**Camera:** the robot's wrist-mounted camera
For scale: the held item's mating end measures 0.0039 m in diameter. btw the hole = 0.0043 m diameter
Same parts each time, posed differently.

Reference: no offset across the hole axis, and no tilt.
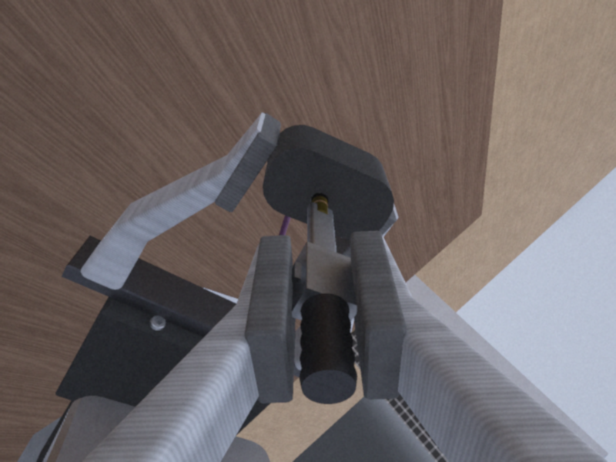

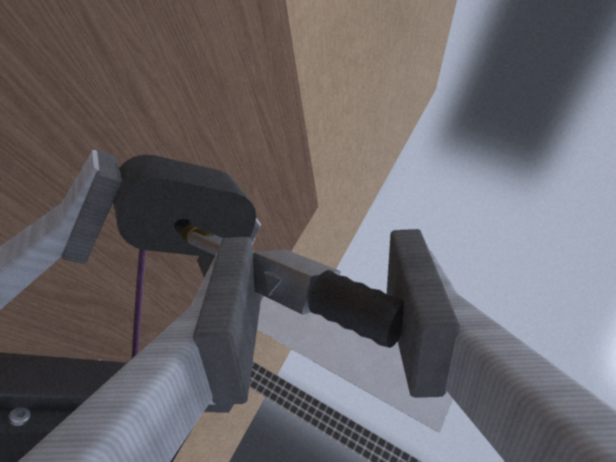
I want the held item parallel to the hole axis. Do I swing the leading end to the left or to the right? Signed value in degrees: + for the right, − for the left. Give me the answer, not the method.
27
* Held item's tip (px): (185, 232)
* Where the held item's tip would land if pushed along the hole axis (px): (181, 221)
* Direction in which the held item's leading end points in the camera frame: [-0.80, -0.28, 0.53]
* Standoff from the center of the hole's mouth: 5.6 mm

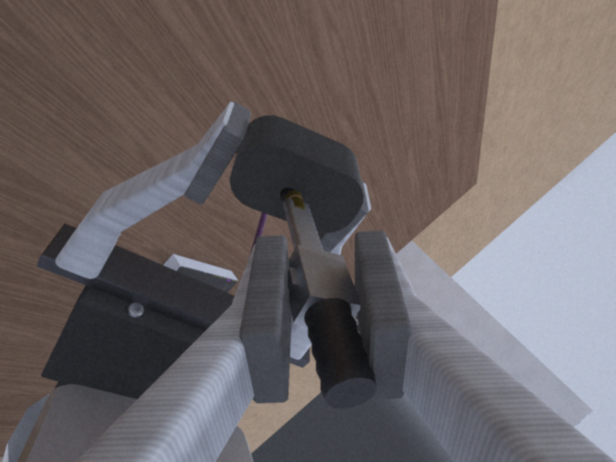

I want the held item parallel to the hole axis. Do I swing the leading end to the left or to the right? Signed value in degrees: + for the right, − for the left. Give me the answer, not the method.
10
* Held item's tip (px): (292, 195)
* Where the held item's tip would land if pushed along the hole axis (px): (292, 194)
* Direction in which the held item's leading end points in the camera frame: [-0.19, -0.61, 0.77]
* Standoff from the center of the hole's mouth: 0.4 mm

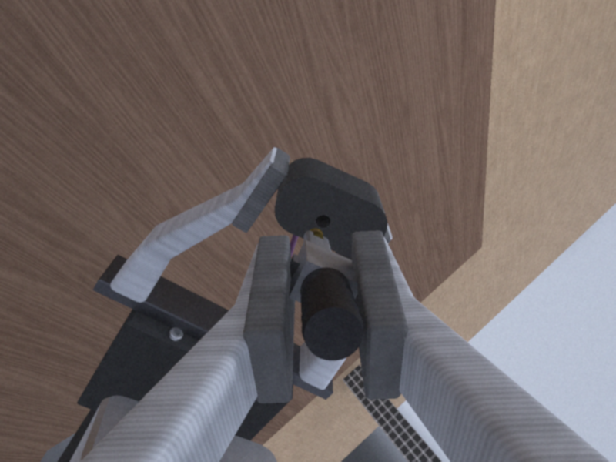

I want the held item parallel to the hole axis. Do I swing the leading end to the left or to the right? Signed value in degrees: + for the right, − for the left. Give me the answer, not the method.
3
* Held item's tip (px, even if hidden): (315, 234)
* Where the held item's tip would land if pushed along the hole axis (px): (314, 212)
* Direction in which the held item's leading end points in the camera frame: [-0.03, -0.24, 0.97]
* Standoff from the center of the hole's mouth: 13.0 mm

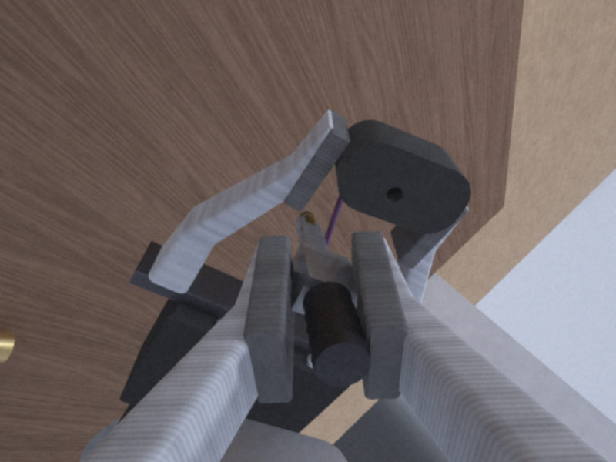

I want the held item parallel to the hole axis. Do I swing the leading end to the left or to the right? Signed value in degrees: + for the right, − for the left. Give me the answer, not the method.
7
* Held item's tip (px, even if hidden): (306, 216)
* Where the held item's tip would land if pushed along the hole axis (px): (306, 215)
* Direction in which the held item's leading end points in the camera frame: [-0.10, -0.41, 0.90]
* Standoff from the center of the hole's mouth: 0.4 mm

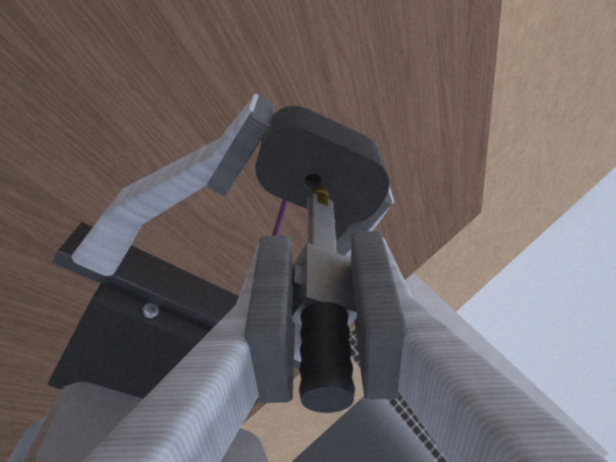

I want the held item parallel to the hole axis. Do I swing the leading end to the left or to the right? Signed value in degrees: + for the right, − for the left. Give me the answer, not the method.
-1
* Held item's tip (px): (319, 189)
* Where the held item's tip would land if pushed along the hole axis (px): (319, 187)
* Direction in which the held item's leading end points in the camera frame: [0.00, -0.65, 0.76]
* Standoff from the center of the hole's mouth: 1.1 mm

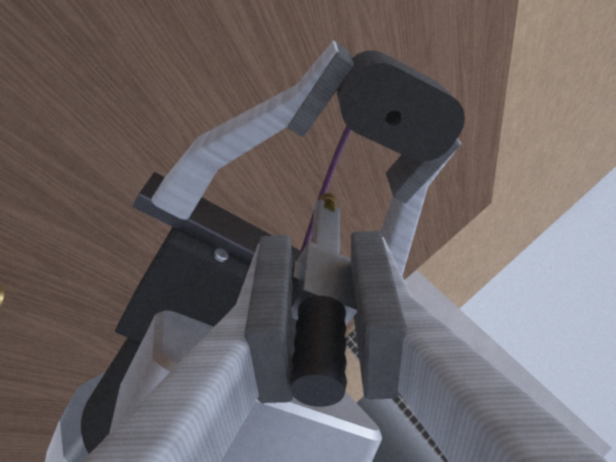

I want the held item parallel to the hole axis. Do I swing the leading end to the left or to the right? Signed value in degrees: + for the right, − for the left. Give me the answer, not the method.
-4
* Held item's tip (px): (327, 197)
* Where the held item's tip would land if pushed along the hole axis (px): (325, 169)
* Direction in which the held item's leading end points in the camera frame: [0.07, -0.58, 0.81]
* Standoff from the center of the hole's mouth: 16.2 mm

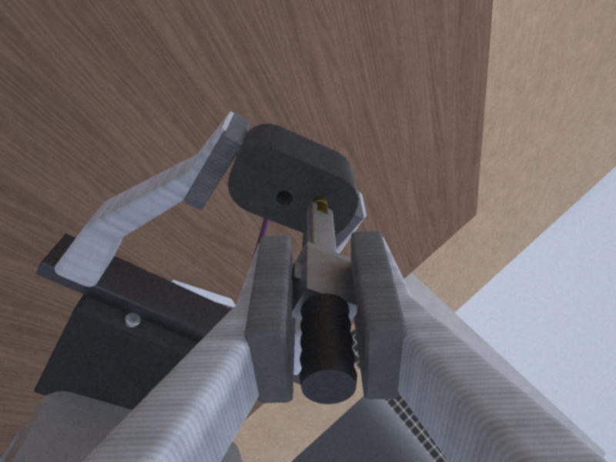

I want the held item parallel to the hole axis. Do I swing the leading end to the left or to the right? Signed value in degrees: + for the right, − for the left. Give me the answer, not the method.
0
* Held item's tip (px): (319, 200)
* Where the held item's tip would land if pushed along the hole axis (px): (319, 197)
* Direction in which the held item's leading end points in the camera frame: [0.00, -0.56, 0.83]
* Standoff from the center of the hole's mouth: 1.7 mm
